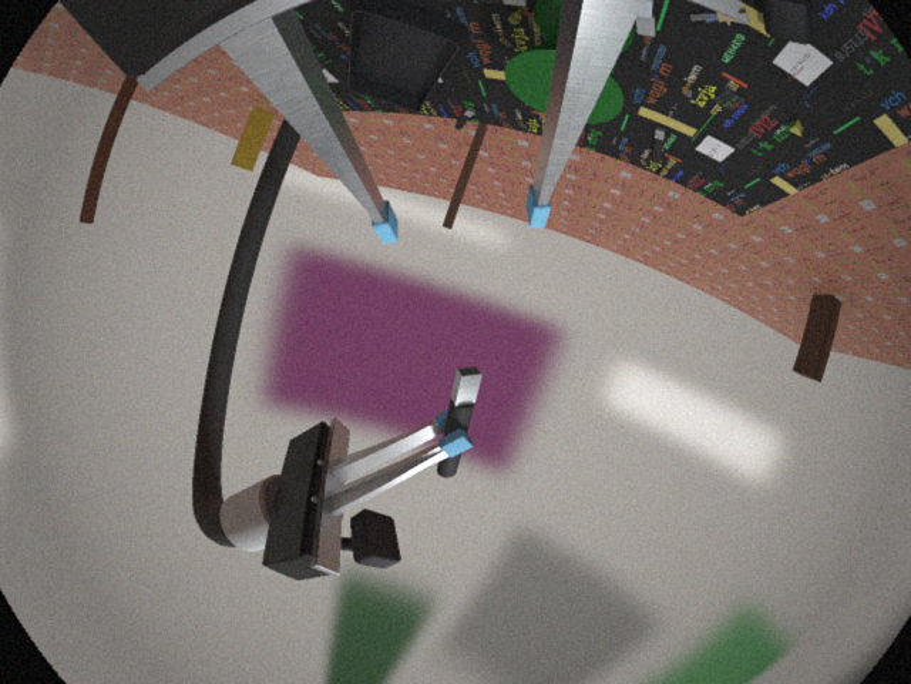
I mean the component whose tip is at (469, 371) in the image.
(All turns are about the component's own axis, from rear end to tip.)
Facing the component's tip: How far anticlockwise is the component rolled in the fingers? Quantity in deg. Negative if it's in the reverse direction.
13
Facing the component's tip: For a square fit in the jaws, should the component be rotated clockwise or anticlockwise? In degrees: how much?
clockwise, 13°
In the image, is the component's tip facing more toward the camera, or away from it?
toward
